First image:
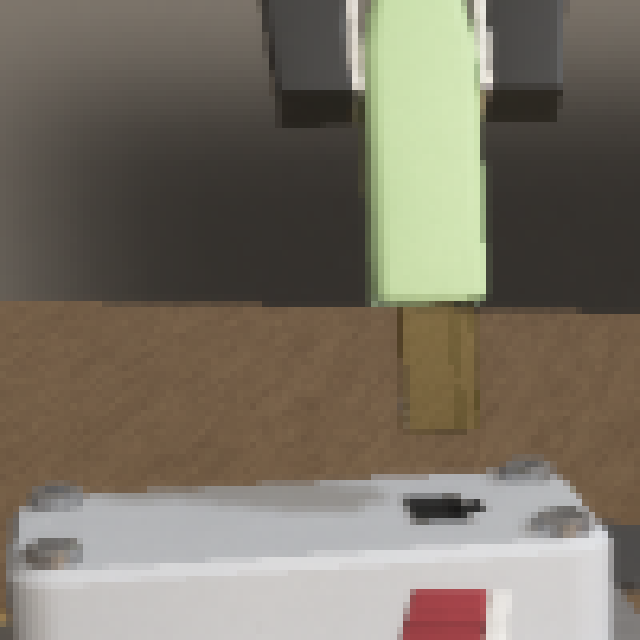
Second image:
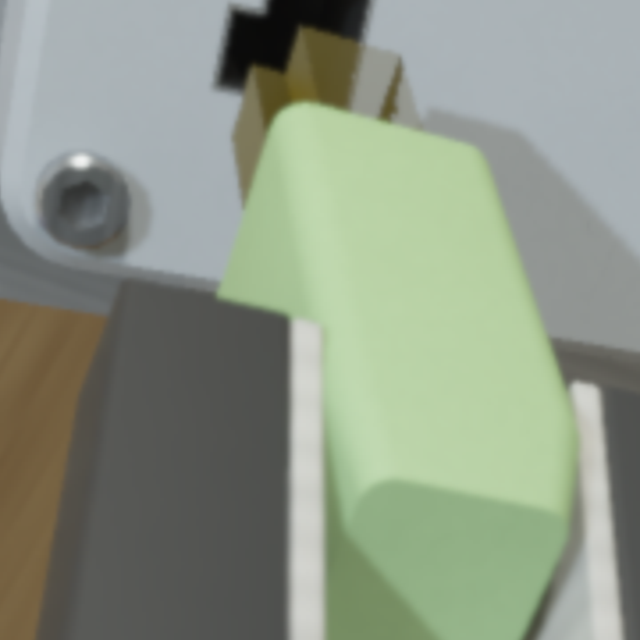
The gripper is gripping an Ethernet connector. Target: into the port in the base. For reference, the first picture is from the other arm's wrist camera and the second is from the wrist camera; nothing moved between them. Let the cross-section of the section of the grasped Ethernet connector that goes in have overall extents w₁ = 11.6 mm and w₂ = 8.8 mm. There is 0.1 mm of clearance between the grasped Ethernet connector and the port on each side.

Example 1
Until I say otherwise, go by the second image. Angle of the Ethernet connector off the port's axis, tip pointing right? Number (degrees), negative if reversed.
4
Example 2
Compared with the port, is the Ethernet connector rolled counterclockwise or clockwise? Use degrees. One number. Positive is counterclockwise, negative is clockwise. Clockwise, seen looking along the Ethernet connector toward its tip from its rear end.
-3
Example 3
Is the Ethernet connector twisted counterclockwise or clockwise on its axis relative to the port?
clockwise
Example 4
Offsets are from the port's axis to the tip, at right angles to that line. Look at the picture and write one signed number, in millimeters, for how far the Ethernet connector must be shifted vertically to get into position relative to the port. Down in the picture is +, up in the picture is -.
-1.4 mm
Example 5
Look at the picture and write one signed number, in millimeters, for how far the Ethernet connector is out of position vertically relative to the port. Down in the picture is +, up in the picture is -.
+1.4 mm
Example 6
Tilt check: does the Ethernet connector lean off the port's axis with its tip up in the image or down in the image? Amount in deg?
up, 11°
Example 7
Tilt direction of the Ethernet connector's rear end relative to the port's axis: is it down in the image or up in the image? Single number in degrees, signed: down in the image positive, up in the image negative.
11
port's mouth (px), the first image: (436, 508)
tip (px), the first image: (432, 431)
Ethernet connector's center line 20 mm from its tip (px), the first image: (424, 261)
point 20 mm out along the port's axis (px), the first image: (431, 344)
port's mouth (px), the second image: (305, 63)
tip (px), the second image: (323, 120)
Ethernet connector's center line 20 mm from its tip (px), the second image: (359, 278)
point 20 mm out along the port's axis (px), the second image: (357, 144)
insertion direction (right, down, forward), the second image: [-0.22, -0.48, 0.85]
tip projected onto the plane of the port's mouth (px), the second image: (301, 84)
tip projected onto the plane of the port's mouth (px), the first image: (434, 505)
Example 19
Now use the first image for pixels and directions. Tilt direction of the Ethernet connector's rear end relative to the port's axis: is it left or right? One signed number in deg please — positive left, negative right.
1
